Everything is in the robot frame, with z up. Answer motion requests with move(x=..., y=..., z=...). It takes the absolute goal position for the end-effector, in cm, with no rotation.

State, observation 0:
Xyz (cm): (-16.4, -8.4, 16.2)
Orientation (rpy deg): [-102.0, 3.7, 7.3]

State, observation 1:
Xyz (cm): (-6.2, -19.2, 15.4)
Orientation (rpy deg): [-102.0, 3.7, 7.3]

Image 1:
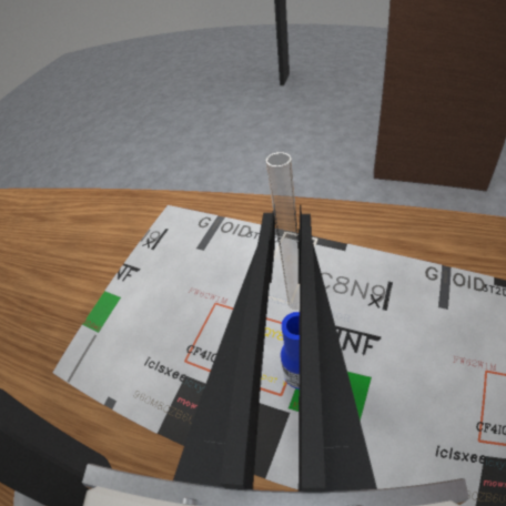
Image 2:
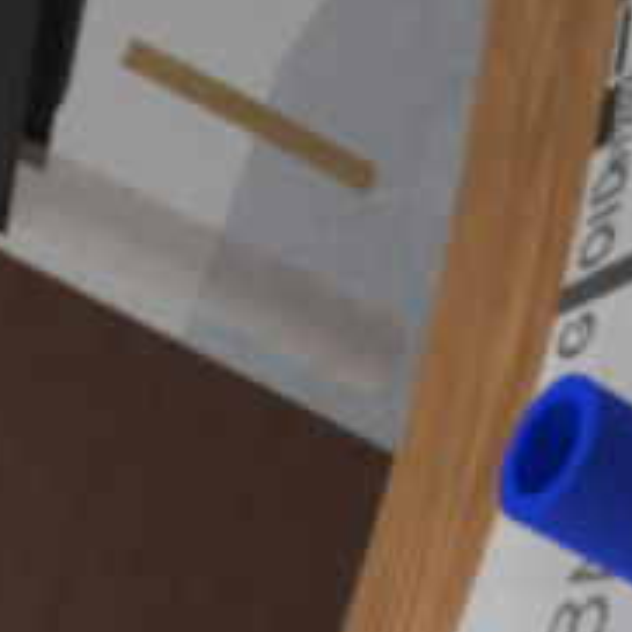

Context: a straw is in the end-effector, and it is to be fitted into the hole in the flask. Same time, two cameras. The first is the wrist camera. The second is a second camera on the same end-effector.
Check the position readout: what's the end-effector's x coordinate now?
-6.2 cm
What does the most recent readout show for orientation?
[-102.0, 3.7, 7.3]
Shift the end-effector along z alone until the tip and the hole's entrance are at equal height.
move(x=-6.2, y=-19.2, z=12.8)
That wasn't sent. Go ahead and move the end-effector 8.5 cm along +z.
move(x=-6.2, y=-19.2, z=23.9)
